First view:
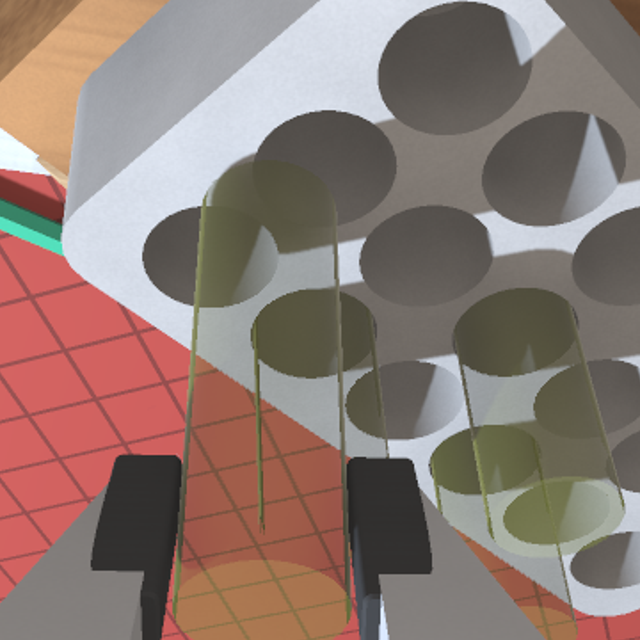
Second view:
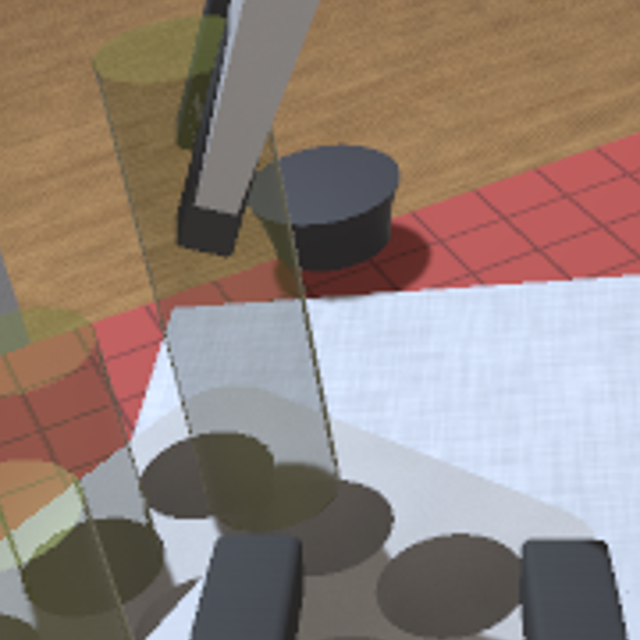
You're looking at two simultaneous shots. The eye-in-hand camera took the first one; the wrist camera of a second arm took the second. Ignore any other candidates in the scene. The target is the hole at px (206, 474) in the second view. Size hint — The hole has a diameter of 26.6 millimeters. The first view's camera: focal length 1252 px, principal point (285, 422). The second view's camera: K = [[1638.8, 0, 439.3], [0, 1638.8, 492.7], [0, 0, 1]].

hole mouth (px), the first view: (210, 258)
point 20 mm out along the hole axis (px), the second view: (184, 391)
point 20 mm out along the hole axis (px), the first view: (210, 331)
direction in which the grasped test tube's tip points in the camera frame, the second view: [0.12, 0.79, 0.61]
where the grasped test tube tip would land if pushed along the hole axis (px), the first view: (268, 206)

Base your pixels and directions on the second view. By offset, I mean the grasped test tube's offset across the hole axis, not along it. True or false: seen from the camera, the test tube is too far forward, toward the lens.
True

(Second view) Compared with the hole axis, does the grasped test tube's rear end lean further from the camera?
yes

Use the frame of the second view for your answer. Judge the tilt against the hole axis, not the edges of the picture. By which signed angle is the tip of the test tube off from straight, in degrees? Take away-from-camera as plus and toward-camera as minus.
-2°
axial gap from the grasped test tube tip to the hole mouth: 2 mm
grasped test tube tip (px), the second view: (274, 492)
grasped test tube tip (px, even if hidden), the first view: (268, 211)
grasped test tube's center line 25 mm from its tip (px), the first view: (267, 303)
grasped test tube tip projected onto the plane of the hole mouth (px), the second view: (276, 499)
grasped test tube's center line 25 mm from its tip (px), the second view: (249, 382)

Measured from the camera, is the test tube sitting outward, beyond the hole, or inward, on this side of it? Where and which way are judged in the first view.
Inward

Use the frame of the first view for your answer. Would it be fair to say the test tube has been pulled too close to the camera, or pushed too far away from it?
pulled
